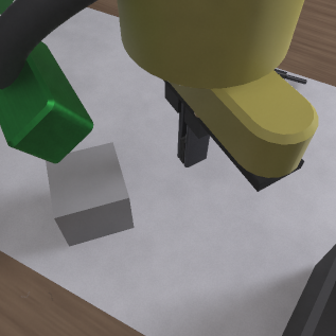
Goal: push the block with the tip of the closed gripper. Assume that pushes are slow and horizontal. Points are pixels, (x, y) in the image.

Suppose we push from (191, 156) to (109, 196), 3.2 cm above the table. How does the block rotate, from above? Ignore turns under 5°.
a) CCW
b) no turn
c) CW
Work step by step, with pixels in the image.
In the image, it goes mostly left.
The center of mass is at (91, 194). Projected to the push's height, it's at (87, 183).
The push's line passes below the center of mass.
Pushing left, below the center of mass, turns it clockwise.
Answer: c
